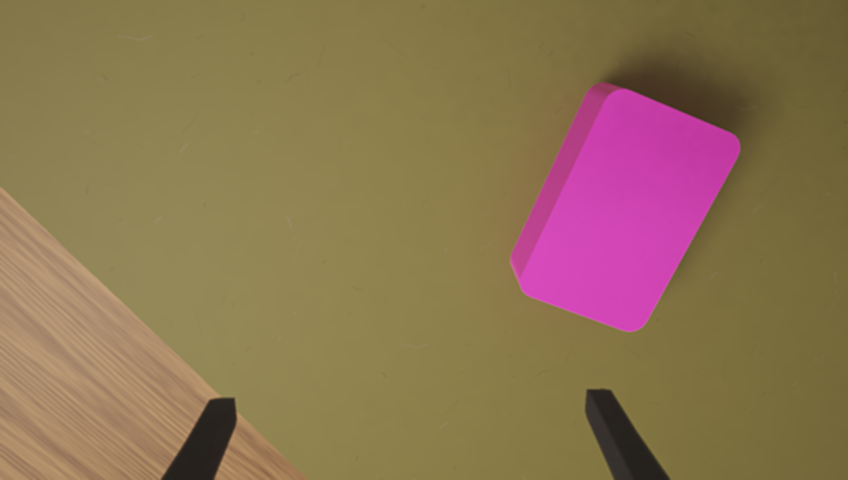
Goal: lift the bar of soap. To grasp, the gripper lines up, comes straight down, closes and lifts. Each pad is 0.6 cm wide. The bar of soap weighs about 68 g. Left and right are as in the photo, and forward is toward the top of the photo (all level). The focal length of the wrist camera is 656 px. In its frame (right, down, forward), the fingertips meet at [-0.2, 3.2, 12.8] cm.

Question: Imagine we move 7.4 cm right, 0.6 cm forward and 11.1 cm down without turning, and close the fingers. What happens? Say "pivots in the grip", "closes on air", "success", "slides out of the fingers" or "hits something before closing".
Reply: success

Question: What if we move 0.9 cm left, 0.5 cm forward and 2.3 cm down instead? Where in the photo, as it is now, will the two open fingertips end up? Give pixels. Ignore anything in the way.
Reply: [220, 332] and [522, 326]

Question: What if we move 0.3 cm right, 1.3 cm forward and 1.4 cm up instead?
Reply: [226, 385] and [629, 376]

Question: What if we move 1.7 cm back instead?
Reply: [243, 479] and [579, 470]

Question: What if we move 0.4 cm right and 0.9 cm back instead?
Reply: [259, 445] and [600, 437]

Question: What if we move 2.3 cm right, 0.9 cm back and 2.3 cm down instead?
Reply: [361, 384] and [653, 377]

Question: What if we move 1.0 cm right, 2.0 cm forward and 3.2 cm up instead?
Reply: [240, 413] and [726, 401]

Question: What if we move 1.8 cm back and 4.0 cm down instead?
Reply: [280, 380] and [539, 374]

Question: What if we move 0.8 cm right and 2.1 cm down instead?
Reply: [296, 354] and [597, 347]
